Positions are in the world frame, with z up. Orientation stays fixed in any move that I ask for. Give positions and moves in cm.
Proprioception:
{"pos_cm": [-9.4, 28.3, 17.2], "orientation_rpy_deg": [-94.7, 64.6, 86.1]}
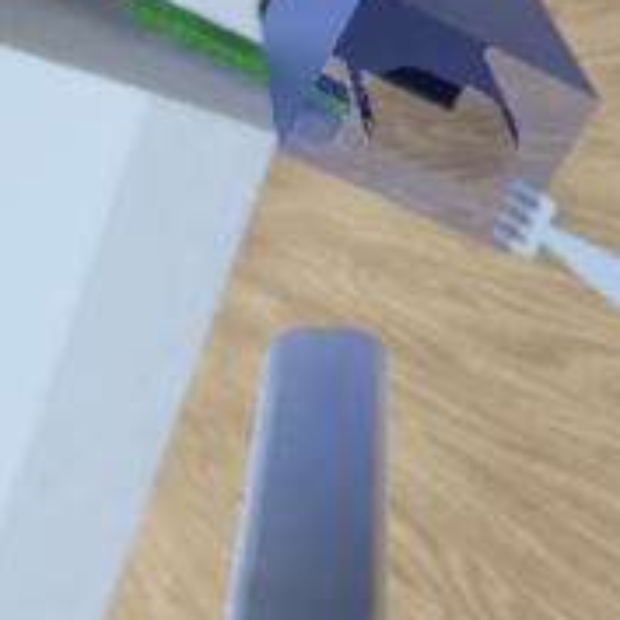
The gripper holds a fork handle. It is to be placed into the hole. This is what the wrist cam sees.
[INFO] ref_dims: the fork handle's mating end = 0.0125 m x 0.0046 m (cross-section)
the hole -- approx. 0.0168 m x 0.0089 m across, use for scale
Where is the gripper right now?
[-9.4, 28.3, 17.2]
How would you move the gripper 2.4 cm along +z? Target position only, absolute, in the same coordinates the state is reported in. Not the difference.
[-9.4, 28.3, 19.6]
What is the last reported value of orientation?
[-94.7, 64.6, 86.1]
